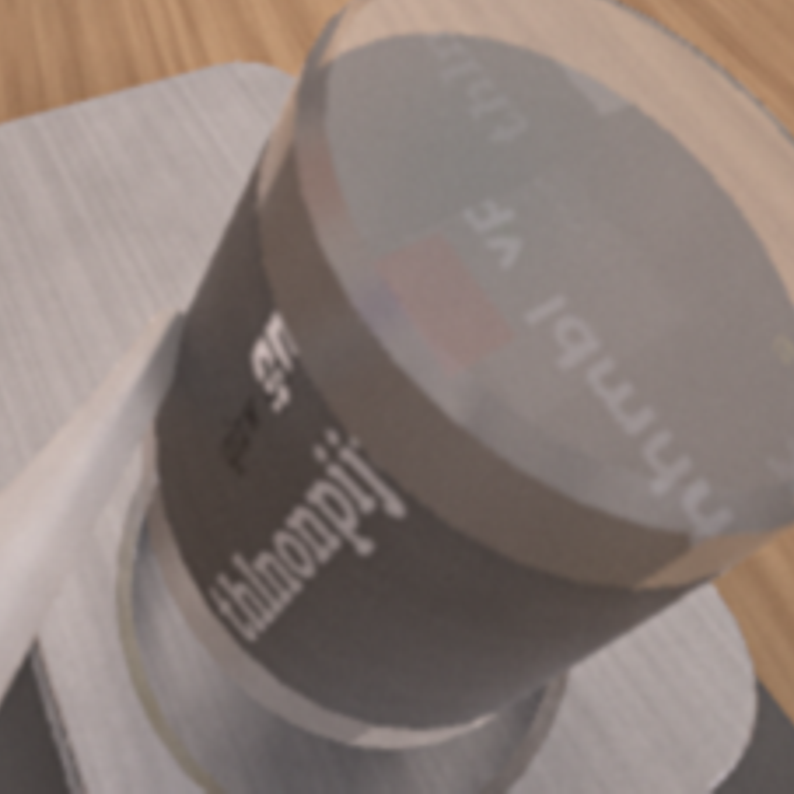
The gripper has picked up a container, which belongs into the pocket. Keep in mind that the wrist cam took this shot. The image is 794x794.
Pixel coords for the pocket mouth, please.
(349, 555)
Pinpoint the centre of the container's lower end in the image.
(362, 468)
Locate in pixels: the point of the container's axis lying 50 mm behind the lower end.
(552, 239)
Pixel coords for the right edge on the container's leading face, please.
(550, 558)
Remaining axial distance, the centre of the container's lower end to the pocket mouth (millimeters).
23 mm
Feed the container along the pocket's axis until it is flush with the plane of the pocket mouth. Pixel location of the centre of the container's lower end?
(338, 562)
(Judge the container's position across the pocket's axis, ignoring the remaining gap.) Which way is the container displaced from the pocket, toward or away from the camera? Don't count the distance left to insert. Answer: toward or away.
toward
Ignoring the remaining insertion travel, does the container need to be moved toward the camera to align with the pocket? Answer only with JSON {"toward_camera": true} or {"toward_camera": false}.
{"toward_camera": false}
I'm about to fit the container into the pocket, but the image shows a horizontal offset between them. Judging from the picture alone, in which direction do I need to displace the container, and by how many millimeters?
Right, 1 mm.
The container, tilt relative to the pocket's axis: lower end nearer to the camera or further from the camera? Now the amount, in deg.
further, 3°
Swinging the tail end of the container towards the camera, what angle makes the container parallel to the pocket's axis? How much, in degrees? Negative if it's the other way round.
-3
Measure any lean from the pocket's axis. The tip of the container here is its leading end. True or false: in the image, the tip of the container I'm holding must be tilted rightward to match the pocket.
True
